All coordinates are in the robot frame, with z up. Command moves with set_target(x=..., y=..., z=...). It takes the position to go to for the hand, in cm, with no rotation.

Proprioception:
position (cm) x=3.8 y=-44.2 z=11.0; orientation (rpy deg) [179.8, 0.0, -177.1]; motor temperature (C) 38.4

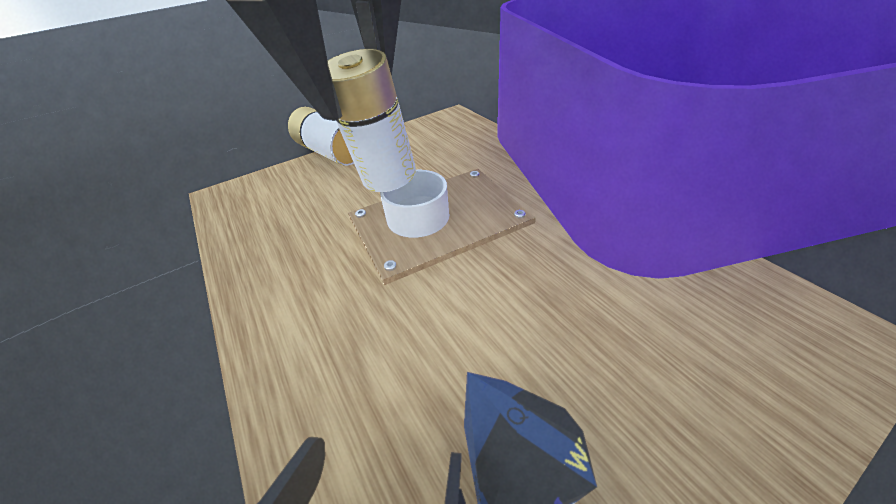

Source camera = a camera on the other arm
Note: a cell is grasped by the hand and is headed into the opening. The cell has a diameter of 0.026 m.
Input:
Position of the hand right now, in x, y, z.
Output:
x=3.8 y=-44.2 z=11.0
